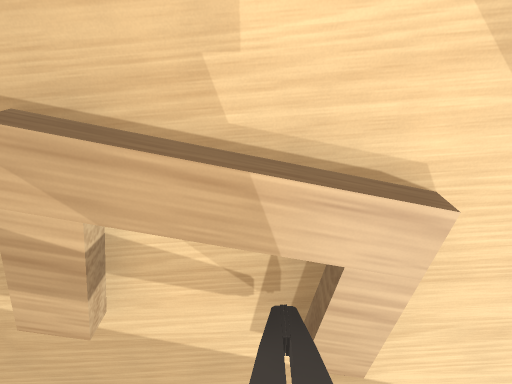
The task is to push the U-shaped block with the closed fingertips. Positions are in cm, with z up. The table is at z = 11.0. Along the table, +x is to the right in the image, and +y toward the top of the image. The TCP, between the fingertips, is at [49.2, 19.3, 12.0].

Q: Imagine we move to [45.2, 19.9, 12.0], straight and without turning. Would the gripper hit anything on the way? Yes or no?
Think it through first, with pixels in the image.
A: Path of the gripper's tip: [282, 313] to [183, 301]
Height above the table: 1.0 cm to 1.0 cm
Nothing is in the way.
Answer: No
